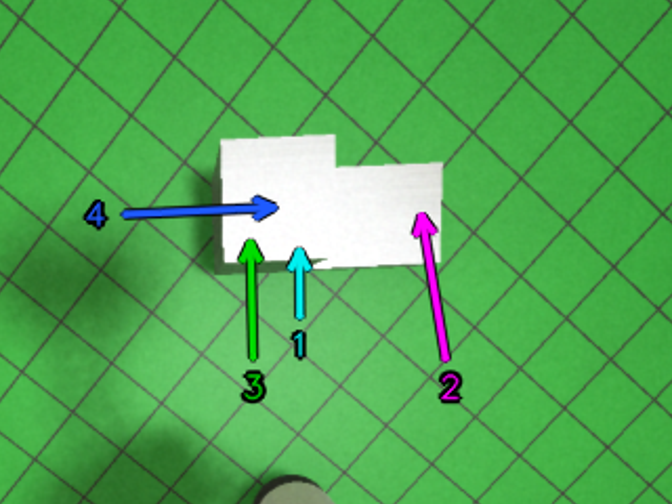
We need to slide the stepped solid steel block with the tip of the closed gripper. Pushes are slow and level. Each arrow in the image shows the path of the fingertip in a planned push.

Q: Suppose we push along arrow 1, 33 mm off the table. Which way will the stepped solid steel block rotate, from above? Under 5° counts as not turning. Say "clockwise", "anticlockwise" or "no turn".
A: no turn
